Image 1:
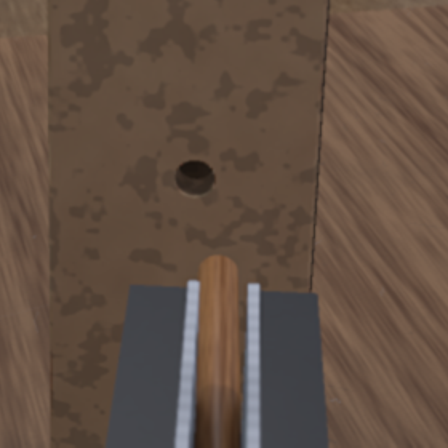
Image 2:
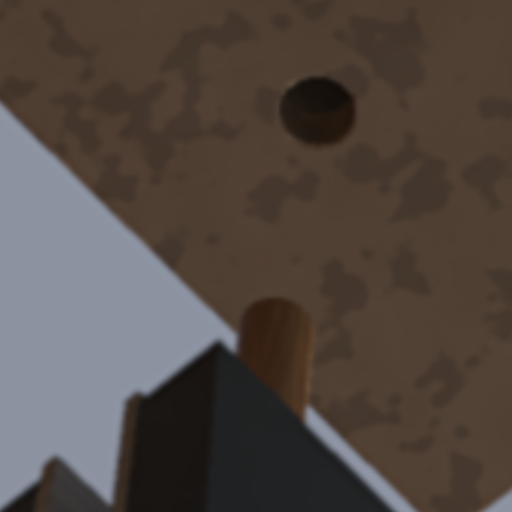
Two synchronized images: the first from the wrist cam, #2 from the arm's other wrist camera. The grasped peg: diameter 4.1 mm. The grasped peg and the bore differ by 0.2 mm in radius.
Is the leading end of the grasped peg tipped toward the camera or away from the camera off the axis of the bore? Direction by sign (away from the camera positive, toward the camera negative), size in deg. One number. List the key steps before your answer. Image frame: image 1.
If it were straight, the grasped peg would be seen about 31° from end-on
It's seen about 33° from end-on
Its rear end leans 33 - 31 = 2° away from the camera, so its leading end points toward the camera
So: -2
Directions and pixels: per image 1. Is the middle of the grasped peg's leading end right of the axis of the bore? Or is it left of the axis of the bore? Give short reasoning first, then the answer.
Leading end at (217, 272), bore at (194, 178)
Gap along the axis ≈ 21.3 mm
Pushed straight in, it lands at (222, 176)
Its miss has a component of 27.5 px right
Scale that way ≈ 8.59 px/mm
Offset = 27.5 / 8.59 = 3.2 mm
So: Right
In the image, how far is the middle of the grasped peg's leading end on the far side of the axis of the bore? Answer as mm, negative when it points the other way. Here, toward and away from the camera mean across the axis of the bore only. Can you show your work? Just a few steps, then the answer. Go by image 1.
Image 1: leading end at (217, 272), bore at (194, 178)
Image 2: leading end at (275, 330), bore at (317, 112)
Let g be the gap along the axis, d the offset away from image 1's camera, and s the offset to the right in image 1
s ≈ 3.2 mm
In image 1 it looks 9.3 mm out along the axis: 0.46 g + 0.89 d - 0.02 s = 9.3
In image 2 it looks 11.7 mm out along the axis: 0.44 g - 0.68 d + 0.59 s = 11.7
Solving: g = 21.4 mm, d = -0.6 mm
So: -0.6
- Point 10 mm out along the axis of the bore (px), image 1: (191, 221)
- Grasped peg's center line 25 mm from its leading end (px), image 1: (217, 431)
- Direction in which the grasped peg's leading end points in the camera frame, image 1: [0.03, -0.37, 0.93]
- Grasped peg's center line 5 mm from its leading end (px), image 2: (270, 380)
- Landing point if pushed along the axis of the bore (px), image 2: (283, 149)
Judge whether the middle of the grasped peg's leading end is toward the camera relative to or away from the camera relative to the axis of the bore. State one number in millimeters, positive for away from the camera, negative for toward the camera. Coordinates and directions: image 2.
2.6
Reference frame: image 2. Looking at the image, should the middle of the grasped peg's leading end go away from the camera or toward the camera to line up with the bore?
Toward
